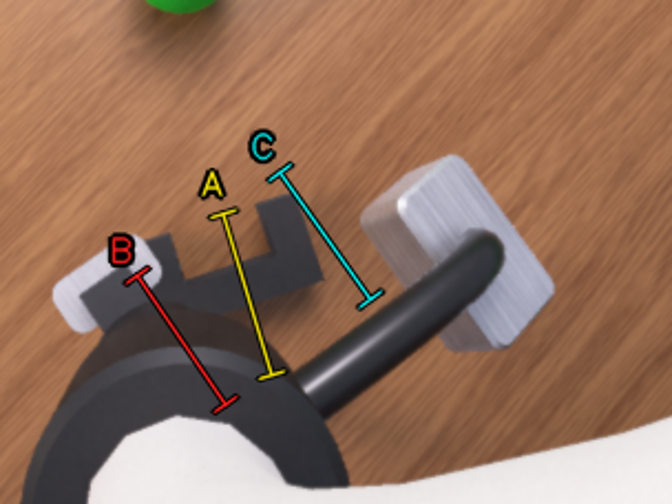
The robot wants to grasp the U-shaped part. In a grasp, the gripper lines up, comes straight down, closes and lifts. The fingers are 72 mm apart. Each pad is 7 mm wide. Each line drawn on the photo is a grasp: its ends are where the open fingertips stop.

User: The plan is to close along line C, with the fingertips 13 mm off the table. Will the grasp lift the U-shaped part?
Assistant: No.
